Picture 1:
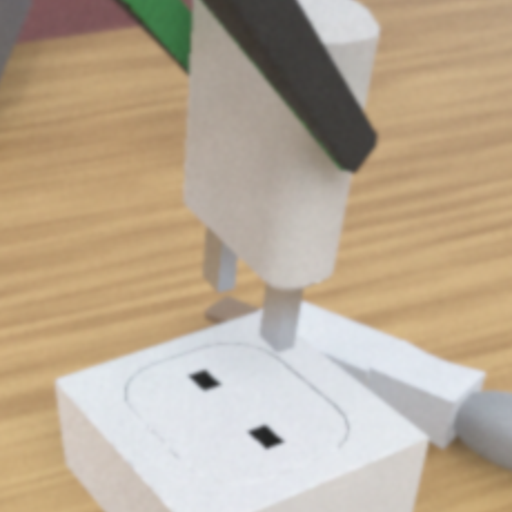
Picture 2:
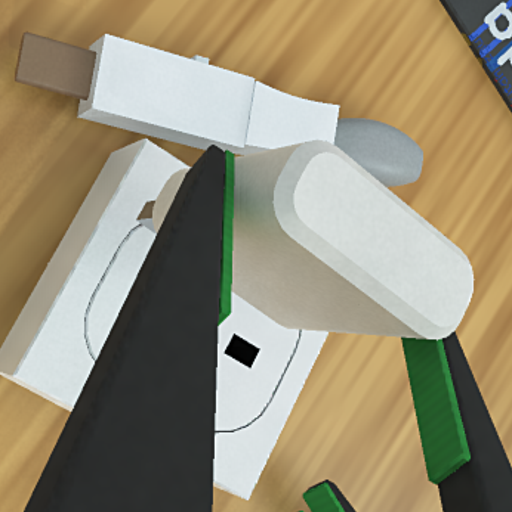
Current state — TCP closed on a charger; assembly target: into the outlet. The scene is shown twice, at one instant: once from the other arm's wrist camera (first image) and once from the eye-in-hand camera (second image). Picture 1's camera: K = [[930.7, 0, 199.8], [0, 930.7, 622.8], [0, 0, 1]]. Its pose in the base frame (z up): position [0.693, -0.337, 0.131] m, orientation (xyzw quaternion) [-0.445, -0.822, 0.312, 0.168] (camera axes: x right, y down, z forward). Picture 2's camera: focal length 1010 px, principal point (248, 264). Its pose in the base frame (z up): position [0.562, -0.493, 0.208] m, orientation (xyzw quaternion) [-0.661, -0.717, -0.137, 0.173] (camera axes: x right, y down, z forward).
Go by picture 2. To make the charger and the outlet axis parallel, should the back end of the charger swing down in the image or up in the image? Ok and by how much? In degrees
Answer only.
up, 1 degree

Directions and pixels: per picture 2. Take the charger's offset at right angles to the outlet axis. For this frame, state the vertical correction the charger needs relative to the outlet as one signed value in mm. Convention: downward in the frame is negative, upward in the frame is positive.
-13.8 mm

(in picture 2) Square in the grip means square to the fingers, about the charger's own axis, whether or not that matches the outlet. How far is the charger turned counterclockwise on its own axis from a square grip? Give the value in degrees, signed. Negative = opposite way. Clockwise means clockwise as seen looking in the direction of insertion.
-2

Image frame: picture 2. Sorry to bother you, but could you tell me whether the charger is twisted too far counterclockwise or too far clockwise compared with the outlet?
Clockwise

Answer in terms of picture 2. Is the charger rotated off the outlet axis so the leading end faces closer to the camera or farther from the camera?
closer

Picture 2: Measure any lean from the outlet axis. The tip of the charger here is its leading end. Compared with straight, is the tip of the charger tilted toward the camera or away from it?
The tip is tilted 5° toward the camera.

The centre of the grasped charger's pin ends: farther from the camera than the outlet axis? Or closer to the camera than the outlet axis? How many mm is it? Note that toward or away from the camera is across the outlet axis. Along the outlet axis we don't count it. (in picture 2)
closer, 4.5 mm

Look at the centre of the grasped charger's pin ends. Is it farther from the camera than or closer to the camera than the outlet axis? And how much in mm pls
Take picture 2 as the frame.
closer, 4.5 mm
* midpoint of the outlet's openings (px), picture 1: (234, 407)
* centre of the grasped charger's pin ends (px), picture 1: (246, 313)
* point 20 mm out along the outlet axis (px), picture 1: (237, 314)
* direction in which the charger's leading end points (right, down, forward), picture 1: [-0.06, 0.62, 0.78]
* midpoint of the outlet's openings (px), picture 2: (198, 325)
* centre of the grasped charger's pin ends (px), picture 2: (199, 253)
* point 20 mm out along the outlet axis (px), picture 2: (240, 327)
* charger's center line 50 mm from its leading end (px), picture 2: (359, 244)
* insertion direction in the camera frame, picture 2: [-0.43, 0.03, 0.90]
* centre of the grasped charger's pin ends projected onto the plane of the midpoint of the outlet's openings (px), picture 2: (175, 255)
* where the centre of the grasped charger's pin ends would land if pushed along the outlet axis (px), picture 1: (244, 366)
